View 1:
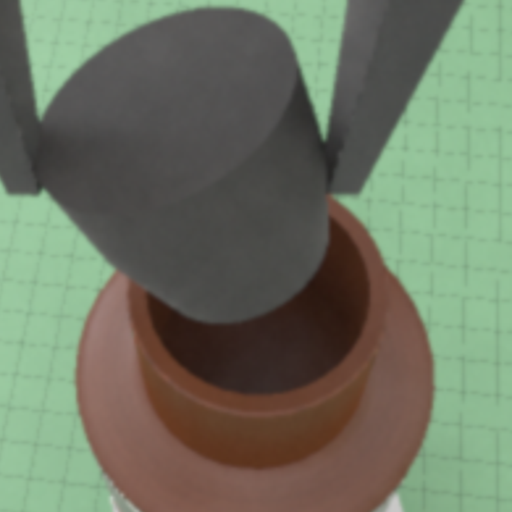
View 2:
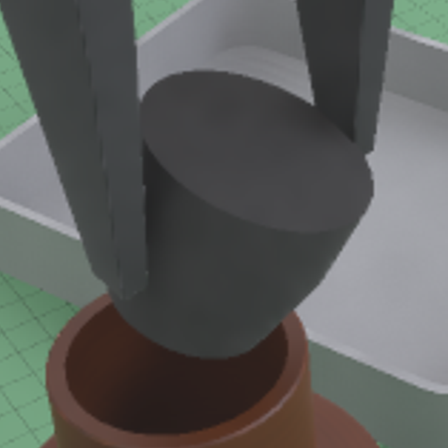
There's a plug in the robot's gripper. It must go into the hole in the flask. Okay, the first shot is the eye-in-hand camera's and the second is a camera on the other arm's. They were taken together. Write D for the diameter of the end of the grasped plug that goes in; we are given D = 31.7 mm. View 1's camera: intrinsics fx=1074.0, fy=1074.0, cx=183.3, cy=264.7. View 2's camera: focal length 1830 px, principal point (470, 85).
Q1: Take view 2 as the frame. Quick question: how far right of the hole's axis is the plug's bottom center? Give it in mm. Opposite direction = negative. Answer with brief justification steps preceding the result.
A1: Bottom at (187, 297), hole at (177, 354)
Gap along the axis ≈ 10.4 mm
Pushed straight in, it lands at (194, 351)
Its miss has a component of 17.9 px right
Scale that way ≈ 7.03 px/mm
Offset = 17.9 / 7.03 = 2.5 mm
Answer: 2.5

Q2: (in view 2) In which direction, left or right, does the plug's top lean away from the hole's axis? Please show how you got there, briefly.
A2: Bottom at (187, 297)
20 mm back along its center line: (238, 190)
If it were straight, that would be at (173, 185)
The difference has a component of 63.6 px right
At about 7.46 px/mm, that's 63.6 / 7.46 = 8.5 mm
Its top leans asin(8.5 / 20) = 25° that way, so its bottom points left
Answer: right
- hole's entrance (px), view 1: (257, 288)
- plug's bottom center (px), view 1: (242, 249)
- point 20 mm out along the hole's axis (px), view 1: (261, 223)
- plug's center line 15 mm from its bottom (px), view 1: (200, 175)
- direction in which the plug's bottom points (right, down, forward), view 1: [0.39, 0.60, 0.70]
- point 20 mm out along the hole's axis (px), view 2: (162, 248)
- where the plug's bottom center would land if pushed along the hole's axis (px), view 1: (241, 281)

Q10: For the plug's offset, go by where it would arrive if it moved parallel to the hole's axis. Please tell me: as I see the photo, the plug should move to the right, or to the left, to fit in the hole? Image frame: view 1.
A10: To the right

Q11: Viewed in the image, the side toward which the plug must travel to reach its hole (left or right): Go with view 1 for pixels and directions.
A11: Right
